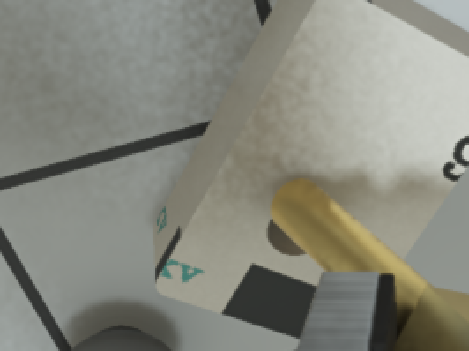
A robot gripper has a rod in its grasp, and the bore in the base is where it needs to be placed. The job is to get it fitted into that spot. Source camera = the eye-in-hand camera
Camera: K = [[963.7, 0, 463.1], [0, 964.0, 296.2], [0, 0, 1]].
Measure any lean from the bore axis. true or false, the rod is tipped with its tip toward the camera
true
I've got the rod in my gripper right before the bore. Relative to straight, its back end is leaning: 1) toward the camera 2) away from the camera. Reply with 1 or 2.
2
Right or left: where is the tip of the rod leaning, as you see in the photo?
left
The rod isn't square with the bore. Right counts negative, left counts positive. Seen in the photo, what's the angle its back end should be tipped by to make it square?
21°
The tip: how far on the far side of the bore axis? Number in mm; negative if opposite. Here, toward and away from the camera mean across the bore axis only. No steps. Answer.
-8
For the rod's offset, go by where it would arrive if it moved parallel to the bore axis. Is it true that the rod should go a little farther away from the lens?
Yes
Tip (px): [295, 203]
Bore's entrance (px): [296, 231]
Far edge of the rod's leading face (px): [300, 226]
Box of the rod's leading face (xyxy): [270, 178, 320, 228]
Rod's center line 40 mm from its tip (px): [428, 324]
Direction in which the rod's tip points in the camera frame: [-0.60, -0.51, 0.61]
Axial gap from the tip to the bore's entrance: 3 mm
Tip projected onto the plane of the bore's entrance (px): [293, 195]
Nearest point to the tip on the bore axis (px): [299, 240]
